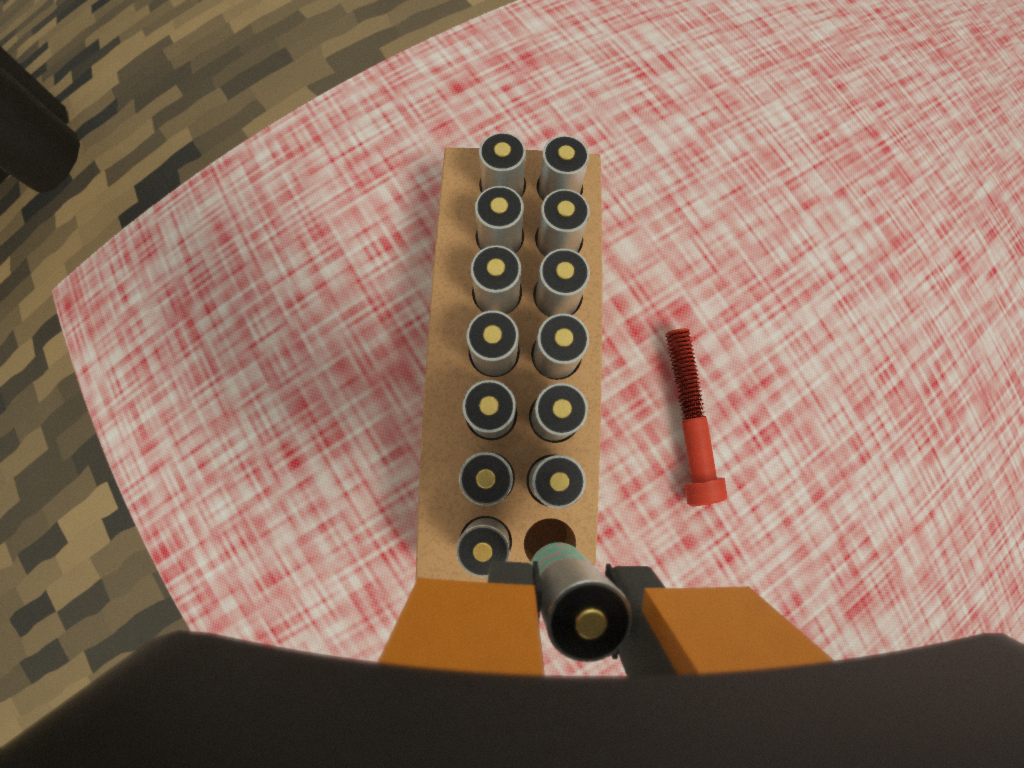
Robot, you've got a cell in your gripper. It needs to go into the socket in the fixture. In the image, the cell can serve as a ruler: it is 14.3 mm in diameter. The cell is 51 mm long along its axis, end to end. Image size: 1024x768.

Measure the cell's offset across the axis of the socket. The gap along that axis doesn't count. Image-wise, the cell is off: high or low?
Low
